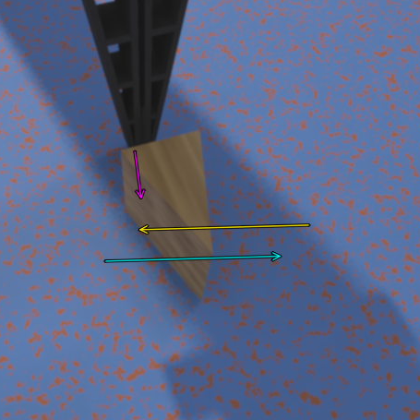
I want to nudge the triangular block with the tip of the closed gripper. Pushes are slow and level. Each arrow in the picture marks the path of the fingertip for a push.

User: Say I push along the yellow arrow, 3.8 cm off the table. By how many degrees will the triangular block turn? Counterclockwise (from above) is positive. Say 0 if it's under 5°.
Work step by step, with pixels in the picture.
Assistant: The push goes from [308, 225] to [140, 229].
In the picture, it goes mostly left.
The center of mass is at [174, 206]. Projected to the push's height, it's at [175, 183].
The push's line passes below the center of mass.
Pushing left, below the center of mass, turns it clockwise.
Answer: -58
